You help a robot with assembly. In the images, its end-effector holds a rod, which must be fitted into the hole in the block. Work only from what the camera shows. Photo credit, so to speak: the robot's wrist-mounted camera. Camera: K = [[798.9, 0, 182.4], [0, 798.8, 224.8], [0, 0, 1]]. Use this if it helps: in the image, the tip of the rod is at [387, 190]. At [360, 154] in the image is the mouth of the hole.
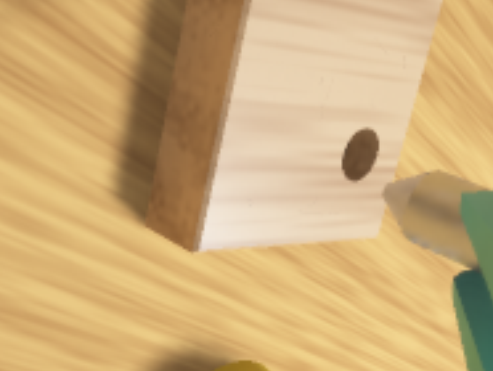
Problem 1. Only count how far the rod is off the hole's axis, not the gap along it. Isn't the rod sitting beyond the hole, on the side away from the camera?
No
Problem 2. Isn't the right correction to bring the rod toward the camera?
No
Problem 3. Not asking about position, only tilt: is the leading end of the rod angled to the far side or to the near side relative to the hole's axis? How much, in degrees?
Near side, 3.9°
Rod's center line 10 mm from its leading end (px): [455, 219]
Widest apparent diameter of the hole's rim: 56 px
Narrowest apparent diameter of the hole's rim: 33 px
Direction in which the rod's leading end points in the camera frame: [-0.66, -0.37, 0.66]
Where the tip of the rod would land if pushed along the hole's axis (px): [242, 135]
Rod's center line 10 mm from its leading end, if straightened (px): [454, 215]
